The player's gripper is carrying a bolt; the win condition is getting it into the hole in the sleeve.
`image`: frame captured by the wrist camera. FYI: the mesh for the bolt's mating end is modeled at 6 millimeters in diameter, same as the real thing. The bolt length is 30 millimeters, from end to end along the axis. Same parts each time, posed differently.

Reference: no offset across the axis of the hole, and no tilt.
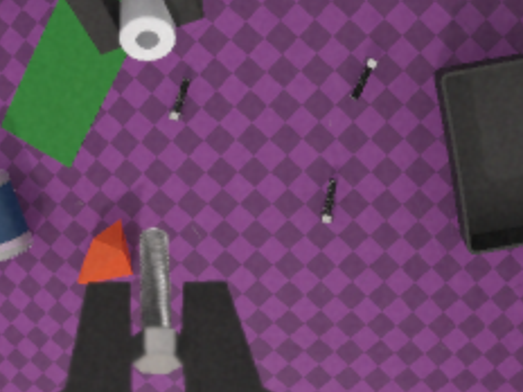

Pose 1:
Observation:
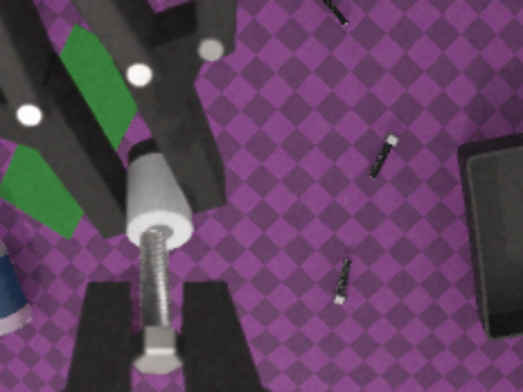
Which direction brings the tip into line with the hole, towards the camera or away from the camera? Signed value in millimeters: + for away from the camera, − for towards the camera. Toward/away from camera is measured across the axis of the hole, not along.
11.9
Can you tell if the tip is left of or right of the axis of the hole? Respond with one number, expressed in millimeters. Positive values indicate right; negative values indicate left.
-1.5
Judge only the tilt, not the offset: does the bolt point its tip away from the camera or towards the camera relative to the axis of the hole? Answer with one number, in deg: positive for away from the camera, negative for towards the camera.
1
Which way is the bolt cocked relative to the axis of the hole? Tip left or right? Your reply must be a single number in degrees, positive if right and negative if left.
0
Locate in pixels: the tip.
[153, 236]

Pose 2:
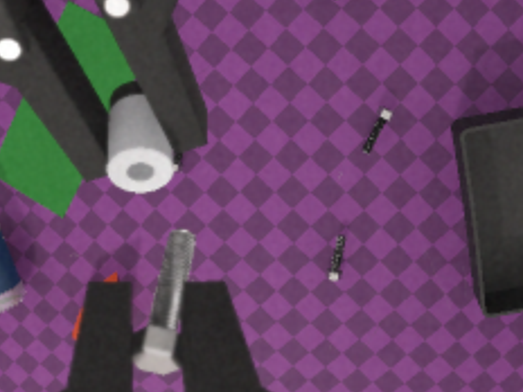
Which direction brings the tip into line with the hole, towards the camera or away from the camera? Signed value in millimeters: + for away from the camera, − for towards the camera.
2.3
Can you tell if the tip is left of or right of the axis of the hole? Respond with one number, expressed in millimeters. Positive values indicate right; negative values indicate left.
8.7
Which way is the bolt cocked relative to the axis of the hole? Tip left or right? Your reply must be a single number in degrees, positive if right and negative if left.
13
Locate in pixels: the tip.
[182, 236]

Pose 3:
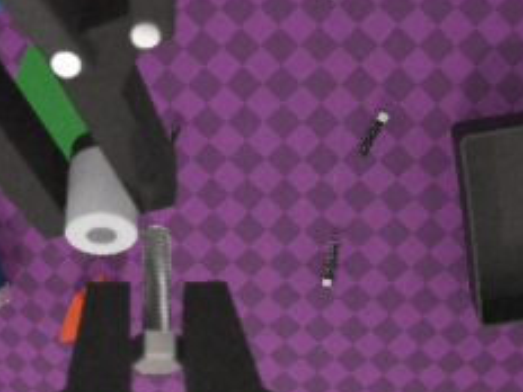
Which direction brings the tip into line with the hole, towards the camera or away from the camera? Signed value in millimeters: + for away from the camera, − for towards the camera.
1.8
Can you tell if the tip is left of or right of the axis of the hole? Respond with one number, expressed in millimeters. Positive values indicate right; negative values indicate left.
11.4
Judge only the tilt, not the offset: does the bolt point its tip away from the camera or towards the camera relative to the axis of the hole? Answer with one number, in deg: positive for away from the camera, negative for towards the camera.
-2
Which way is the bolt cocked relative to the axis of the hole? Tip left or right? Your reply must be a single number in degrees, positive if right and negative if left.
1
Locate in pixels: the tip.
[156, 232]

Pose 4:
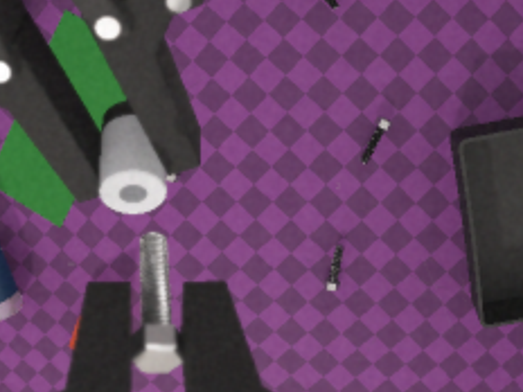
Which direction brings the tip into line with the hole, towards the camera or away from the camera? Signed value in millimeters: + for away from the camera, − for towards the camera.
2.9
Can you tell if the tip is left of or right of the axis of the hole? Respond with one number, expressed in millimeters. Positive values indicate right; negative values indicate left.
4.3
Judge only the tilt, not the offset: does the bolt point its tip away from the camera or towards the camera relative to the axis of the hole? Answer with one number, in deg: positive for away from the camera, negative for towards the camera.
5
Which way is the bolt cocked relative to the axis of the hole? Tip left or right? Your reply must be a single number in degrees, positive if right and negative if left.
0
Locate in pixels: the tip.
[153, 240]

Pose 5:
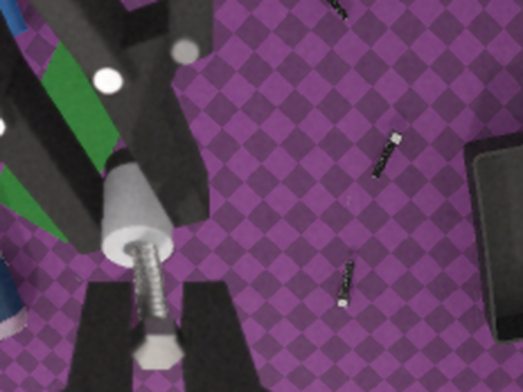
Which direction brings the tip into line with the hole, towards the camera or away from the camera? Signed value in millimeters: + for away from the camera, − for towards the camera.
0.4
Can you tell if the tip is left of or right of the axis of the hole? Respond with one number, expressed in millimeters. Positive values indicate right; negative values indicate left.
1.6
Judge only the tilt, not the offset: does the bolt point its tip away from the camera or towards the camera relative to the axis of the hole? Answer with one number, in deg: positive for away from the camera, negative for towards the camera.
15
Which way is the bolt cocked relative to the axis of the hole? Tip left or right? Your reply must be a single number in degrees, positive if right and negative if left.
-4
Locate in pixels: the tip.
[145, 251]

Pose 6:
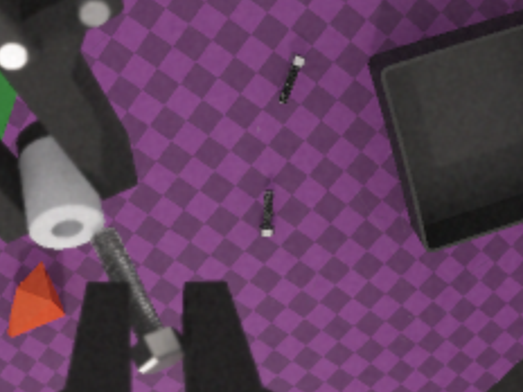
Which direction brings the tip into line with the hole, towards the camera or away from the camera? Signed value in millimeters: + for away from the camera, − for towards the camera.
-3.5
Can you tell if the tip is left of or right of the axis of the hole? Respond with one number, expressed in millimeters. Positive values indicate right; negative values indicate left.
6.9
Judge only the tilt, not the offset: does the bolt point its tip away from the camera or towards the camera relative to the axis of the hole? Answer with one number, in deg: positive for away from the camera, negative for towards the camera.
-6
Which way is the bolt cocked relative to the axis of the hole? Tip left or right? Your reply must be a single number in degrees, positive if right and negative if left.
-12
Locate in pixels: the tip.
[102, 234]
